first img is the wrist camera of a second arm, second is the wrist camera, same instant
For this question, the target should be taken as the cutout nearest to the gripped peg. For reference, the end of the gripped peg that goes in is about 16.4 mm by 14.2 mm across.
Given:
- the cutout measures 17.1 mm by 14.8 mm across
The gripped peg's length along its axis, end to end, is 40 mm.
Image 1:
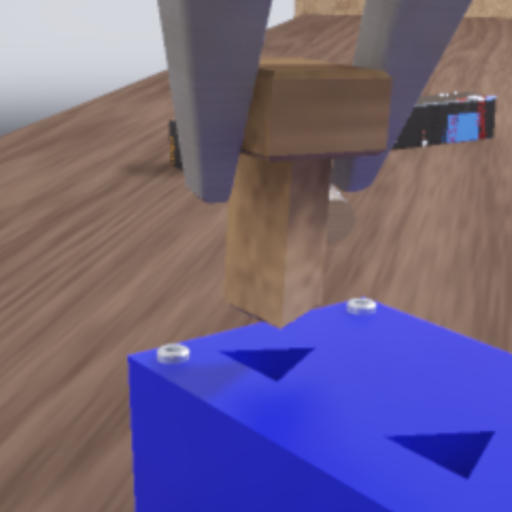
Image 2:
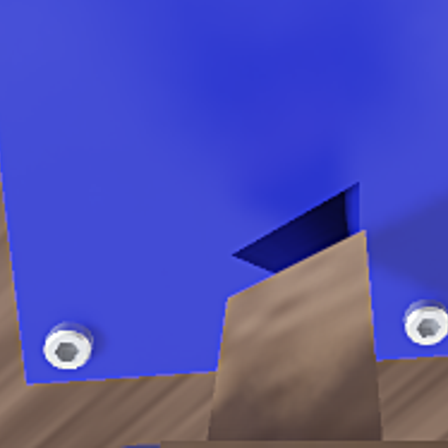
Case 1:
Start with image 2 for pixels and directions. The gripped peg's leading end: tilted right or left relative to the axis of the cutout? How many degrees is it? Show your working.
Leading end at (318, 291)
10 mm back along its center line: (318, 367)
If it were straight, that would be at (325, 367)
The difference has a component of 7.0 px left
At about 10.68 px/mm, that's 7.0 / 10.68 = 0.7 mm
Its rear end leans asin(0.7 / 10) = 4° that way, so its leading end points right
So: 4° right
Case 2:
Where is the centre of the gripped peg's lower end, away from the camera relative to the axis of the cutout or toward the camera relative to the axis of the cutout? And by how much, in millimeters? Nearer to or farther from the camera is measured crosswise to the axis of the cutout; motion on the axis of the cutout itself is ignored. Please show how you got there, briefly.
Image 2: leading end at (318, 291), cutout at (317, 249)
Image 1: leading end at (275, 315), cutout at (270, 359)
Let g be the gap along the axis, d the offset away from image 2's camera, and s the offset to the right in image 2
s ≈ -0.3 mm
In image 2 it looks 4.0 mm out along the axis: 0.61 g + 0.79 d = 4.0
In image 1 it looks 7.1 mm out along the axis: 0.93 g + 0.28 d - 0.23 s = 7.1
Solving: g = 7.9 mm, d = -1.0 mm
So: 1.0 mm toward
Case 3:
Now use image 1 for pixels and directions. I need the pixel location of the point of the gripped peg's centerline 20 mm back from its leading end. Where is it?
(282, 193)
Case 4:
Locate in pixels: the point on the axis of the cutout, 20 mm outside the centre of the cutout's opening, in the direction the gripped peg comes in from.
(270, 242)
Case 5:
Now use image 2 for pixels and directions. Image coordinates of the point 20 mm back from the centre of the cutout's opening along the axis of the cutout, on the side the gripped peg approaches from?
(330, 393)
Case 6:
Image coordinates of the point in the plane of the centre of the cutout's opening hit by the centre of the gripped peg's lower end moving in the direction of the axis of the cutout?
(314, 242)
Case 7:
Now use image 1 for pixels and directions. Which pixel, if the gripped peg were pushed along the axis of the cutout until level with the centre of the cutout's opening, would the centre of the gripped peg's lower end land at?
(275, 360)
